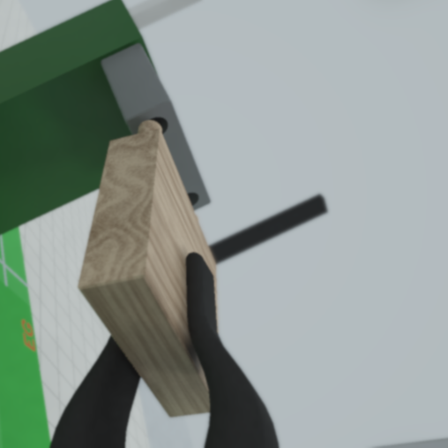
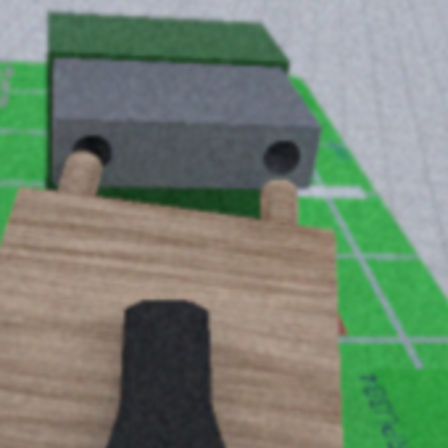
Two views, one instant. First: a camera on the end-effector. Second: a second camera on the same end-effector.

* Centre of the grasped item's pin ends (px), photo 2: (182, 177)
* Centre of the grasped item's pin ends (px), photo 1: (170, 176)
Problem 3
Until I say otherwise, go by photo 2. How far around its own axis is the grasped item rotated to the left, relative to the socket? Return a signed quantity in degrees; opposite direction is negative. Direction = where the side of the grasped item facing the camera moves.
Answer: 0
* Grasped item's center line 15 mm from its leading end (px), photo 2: (174, 235)
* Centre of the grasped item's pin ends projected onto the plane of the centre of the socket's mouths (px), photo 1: (165, 166)
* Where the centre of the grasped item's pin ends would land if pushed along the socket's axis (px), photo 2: (178, 165)
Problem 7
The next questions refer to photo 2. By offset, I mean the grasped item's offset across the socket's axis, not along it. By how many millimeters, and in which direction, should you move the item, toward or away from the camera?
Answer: 1.4 mm toward the camera
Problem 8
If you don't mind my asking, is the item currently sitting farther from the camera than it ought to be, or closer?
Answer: farther
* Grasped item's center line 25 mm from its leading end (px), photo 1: (167, 233)
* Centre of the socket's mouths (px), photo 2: (188, 155)
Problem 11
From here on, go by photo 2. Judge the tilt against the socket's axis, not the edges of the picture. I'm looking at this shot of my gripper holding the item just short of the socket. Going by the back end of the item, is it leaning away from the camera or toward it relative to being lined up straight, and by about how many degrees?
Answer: Away from the camera, 13°
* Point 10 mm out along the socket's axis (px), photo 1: (183, 188)
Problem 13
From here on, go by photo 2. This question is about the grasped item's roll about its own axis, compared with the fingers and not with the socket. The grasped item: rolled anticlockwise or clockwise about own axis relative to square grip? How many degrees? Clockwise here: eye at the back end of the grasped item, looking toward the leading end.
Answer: Clockwise, 3 degrees
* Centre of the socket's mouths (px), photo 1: (173, 167)
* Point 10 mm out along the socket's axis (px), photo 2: (196, 179)
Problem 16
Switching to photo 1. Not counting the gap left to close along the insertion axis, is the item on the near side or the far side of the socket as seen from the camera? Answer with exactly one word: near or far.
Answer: near
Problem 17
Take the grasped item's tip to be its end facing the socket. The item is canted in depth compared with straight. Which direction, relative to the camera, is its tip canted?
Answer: Away from the camera
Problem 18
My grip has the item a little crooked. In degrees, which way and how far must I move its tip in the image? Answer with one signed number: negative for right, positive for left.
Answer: 17°
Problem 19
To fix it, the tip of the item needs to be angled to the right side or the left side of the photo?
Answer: It needs to be angled to the left side.
